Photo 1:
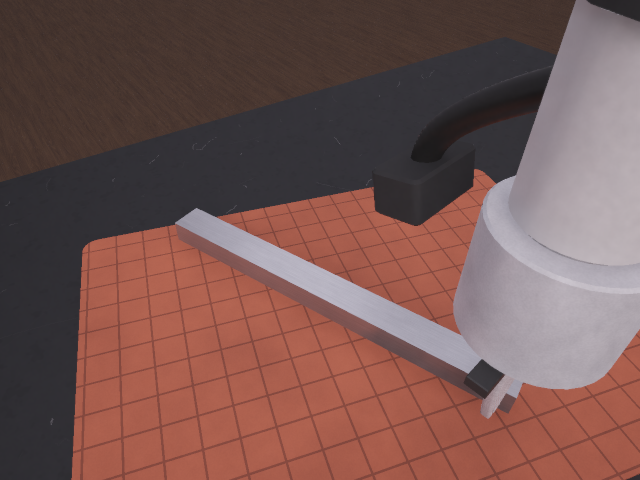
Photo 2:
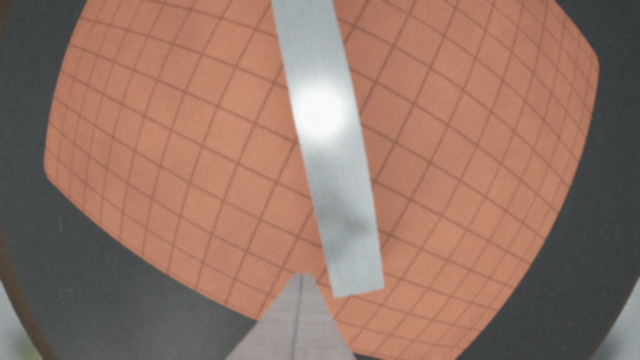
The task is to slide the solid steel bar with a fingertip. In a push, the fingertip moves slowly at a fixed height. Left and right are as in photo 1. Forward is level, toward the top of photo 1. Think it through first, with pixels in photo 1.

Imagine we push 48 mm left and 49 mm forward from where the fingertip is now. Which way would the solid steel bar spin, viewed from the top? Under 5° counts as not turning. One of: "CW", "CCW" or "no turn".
Center of mass: (325, 293)
Path: (487, 411) to (390, 338)
Looking along the push, its line passes 1 mm right of the center of mass.
That leaves almost no lever to turn it.
Answer: no turn
